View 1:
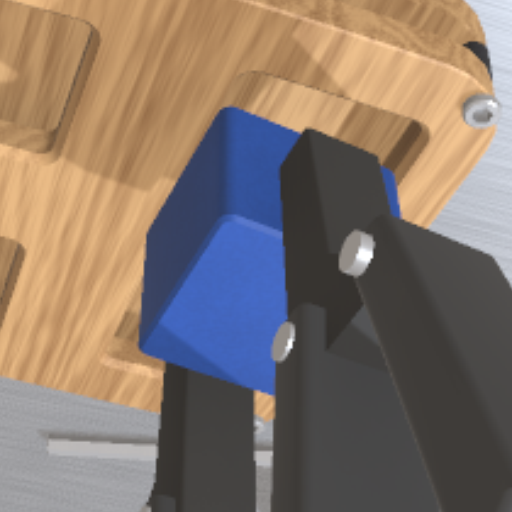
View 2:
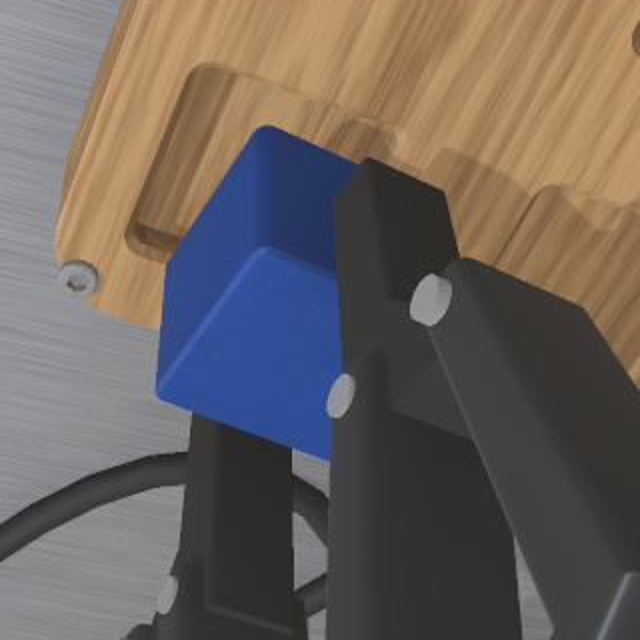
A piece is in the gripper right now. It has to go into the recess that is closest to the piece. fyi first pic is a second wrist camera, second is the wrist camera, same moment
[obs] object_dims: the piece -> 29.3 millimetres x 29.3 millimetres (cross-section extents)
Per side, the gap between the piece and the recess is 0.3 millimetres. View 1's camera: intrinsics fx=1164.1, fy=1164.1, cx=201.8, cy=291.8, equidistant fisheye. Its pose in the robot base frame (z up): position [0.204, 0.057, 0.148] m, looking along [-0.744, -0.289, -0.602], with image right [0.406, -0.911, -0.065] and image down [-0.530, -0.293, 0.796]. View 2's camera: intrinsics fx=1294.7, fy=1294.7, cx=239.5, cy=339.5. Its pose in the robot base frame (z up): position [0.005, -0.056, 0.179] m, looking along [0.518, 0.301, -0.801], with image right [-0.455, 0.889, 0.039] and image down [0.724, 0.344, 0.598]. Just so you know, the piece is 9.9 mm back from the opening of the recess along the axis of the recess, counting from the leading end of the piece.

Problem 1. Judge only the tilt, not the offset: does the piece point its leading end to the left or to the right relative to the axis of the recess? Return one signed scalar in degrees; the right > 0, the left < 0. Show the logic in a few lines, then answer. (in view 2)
Leading end at (303, 238)
20 mm back along its center line: (306, 341)
If it were straight, that would be at (316, 324)
The difference has a component of 11.7 px to the left
At about 8.0 px/mm, that's 11.7 / 8.0 = 1.5 mm
Its rear end leans asin(1.5 / 20) = 4° that way, so its leading end points to the right
Final answer: 4
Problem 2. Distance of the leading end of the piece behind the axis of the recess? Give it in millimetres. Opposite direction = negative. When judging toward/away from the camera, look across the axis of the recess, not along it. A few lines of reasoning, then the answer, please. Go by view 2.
View 2: leading end at (303, 238), recess at (263, 192)
View 1: leading end at (268, 204), recess at (301, 165)
Let g be the gap along the axis, d the offset away from view 2's camera, and s the offset to the right in view 2
s ≈ 4.7 mm
In view 2 it looks 6.8 mm out along the axis: 0.51 g + 0.86 d - 0.02 s = 6.8
In view 1 it looks 6.0 mm out along the axis: 0.73 g - 0.68 d + 0.09 s = 6.0
Solving: g = 9.7 mm, d = 2.2 mm
Final answer: 2.2
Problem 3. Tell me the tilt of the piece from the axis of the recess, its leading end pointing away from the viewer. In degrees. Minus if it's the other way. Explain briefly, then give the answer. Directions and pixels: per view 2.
If it were straight, the piece would be seen about 33° from end-on
It's seen about 40° from end-on
Its rear end leans 40 - 33 = 7° away from the viewer, so its leading end points toward the viewer
Final answer: -7
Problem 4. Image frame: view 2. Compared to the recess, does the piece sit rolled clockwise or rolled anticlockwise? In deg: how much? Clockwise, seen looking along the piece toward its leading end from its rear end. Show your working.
Across its leading end, its midline runs from (212, 199) to (390, 275)
Matched to the recess, that would run from (207, 207) to (395, 267)
So it's rolled about 6° clockwise
Final answer: 6 degrees clockwise
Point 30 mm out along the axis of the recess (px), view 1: (298, 317)
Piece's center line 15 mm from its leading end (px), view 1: (270, 272)
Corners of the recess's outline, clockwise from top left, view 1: (245, 74), (427, 130), (348, 244), (183, 198)
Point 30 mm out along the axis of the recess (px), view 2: (276, 315)
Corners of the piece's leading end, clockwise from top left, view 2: (263, 123), (447, 206), (338, 337), (166, 268)
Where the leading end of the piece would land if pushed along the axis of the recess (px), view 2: (298, 201)
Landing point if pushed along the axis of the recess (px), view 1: (269, 158)
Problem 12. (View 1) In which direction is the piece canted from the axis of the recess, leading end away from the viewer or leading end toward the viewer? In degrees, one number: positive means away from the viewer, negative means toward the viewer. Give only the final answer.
8
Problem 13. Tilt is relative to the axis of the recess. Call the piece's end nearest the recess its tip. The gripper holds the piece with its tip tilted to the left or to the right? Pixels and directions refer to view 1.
The tip is tilted to the left.
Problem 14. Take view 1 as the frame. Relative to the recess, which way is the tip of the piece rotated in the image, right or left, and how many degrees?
Left, 3 degrees
